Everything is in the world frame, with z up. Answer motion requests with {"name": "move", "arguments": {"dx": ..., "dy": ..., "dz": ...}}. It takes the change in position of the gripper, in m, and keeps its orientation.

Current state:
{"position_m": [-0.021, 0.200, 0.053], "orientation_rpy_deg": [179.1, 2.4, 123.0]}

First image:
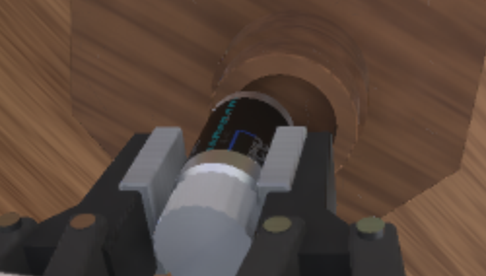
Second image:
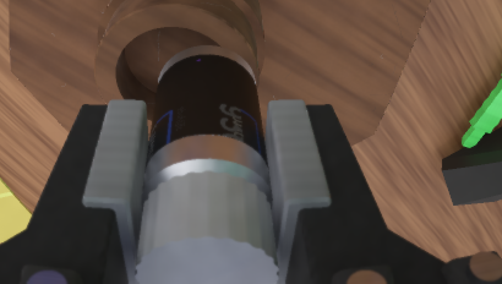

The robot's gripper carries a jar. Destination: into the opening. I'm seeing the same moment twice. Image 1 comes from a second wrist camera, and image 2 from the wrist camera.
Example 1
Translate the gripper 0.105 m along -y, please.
{"name": "move", "arguments": {"dx": 0.000, "dy": -0.105, "dz": 0.000}}
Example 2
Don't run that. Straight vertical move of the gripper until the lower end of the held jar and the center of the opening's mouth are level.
{"name": "move", "arguments": {"dx": 0.000, "dy": 0.000, "dz": -0.001}}
